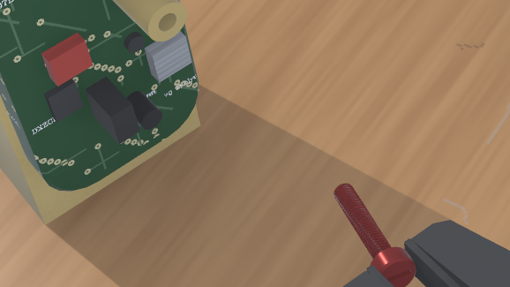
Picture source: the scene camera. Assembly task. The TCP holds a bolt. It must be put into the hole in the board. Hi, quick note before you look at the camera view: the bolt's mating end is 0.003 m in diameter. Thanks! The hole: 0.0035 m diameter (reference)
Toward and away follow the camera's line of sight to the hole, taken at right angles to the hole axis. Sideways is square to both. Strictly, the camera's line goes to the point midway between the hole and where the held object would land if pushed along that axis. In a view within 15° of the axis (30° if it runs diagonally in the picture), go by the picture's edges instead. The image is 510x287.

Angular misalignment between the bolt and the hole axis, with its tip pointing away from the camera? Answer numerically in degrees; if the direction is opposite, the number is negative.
16.6
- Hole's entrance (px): [167, 22]
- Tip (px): [342, 191]
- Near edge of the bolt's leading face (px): [337, 185]
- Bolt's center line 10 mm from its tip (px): [370, 235]
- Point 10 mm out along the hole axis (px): [202, 55]
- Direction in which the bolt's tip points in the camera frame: [-0.34, -0.51, 0.79]
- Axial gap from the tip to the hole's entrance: 45 mm
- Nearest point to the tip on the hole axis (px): [342, 191]
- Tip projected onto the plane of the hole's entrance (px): [167, 22]
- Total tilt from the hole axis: 19.1 degrees
